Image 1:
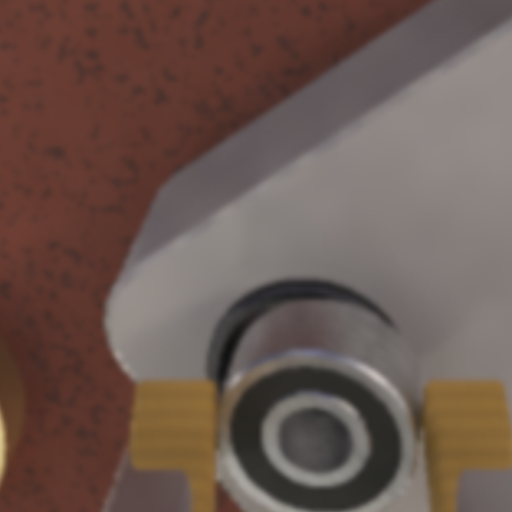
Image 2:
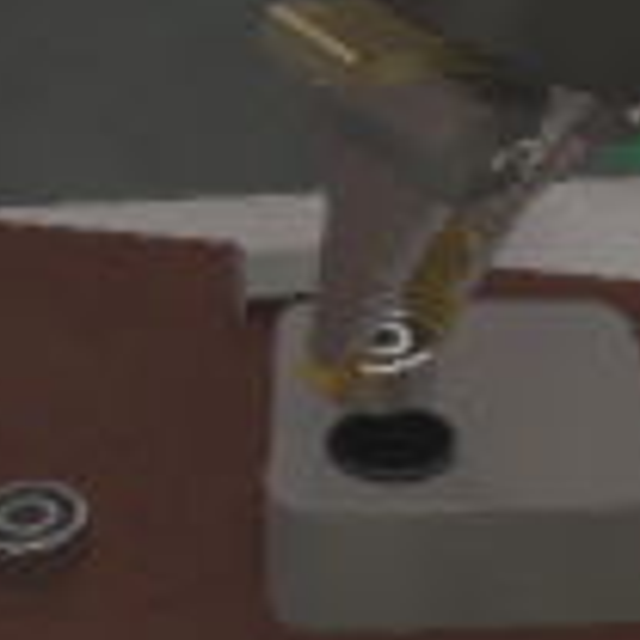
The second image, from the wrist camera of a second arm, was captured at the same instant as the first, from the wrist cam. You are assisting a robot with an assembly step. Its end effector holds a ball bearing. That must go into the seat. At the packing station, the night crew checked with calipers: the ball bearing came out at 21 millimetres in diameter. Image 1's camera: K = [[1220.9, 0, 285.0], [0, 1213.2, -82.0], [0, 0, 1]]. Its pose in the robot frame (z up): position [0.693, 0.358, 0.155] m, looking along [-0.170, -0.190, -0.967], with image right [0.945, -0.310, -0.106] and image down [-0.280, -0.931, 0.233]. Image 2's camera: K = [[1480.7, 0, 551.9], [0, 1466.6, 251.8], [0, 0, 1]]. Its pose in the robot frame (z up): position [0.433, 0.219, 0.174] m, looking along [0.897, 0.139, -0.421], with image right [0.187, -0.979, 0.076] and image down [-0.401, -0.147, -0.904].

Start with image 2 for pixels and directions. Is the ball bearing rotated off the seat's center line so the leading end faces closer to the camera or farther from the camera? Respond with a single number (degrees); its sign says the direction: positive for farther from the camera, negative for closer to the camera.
4
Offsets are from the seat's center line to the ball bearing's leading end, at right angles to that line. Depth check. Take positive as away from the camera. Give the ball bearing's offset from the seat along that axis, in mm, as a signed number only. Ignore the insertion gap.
+5.6
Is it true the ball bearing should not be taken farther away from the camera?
Yes
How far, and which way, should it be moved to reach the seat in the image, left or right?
3.0 mm right
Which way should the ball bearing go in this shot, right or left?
It should go right.
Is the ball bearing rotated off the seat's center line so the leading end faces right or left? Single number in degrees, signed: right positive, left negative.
0
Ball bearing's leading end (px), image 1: (326, 383)
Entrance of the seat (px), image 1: (306, 380)
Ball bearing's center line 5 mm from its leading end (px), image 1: (320, 413)
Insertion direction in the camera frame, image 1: [0.11, -0.23, 0.97]
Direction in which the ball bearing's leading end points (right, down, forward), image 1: [0.16, -0.26, 0.95]
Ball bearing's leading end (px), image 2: (379, 380)
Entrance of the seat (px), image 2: (393, 437)
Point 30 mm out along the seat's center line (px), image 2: (398, 290)
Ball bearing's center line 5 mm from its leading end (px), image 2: (379, 358)
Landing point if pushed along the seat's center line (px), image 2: (377, 420)
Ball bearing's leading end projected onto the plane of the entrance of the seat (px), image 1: (332, 339)
